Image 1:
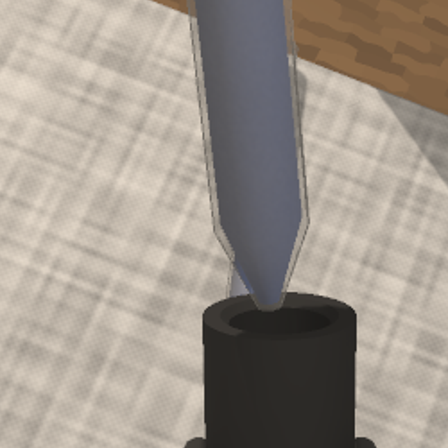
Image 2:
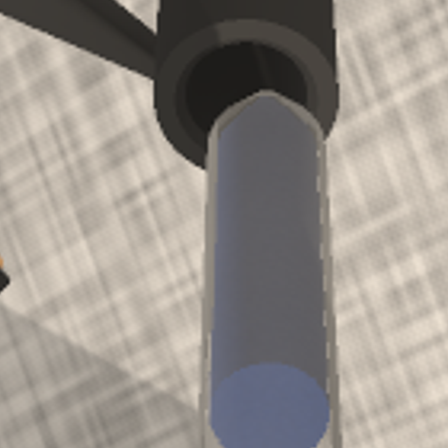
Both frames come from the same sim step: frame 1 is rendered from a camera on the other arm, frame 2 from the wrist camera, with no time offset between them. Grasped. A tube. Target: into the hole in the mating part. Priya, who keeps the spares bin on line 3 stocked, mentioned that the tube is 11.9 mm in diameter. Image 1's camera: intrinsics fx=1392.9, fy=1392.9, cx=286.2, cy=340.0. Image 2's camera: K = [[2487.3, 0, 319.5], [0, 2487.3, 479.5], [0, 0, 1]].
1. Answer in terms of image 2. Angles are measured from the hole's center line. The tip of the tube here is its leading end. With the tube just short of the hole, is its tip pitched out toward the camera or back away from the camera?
Back away from the camera

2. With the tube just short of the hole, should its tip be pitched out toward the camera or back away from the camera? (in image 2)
Out toward the camera
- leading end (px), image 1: [269, 306]
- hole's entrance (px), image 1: [279, 314]
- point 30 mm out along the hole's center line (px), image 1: [278, 72]
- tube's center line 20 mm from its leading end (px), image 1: [254, 152]
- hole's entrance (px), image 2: [246, 100]
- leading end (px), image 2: [266, 103]
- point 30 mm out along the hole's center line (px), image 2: [247, 270]
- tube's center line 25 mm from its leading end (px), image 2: [267, 218]
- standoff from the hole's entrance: 0.5 mm
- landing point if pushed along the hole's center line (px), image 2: [266, 100]
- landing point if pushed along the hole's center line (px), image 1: [269, 310]

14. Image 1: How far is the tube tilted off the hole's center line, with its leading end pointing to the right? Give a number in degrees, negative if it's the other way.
5

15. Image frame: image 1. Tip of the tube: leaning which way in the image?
Right
